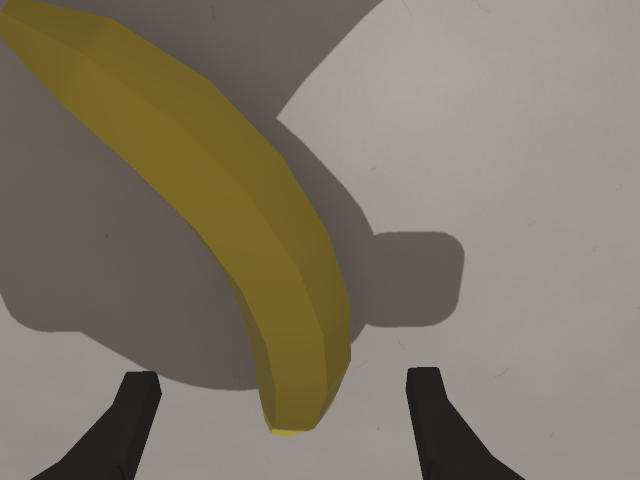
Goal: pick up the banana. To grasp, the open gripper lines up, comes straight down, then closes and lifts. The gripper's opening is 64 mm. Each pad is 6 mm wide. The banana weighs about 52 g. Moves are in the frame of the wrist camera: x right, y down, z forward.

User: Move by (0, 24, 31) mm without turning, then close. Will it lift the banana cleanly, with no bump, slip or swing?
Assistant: No.

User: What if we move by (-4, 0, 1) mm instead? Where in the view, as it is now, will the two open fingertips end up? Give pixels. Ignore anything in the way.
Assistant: (145, 382) and (390, 378)

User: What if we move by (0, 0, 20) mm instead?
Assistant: (182, 364) and (396, 360)
